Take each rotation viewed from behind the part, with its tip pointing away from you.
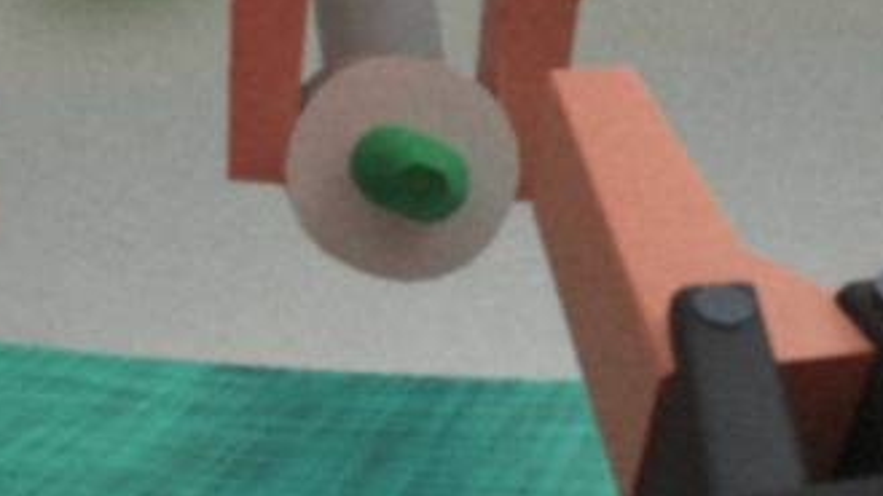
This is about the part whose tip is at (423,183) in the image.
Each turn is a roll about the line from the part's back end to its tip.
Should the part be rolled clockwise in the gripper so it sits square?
Yes

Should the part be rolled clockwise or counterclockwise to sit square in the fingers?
Clockwise
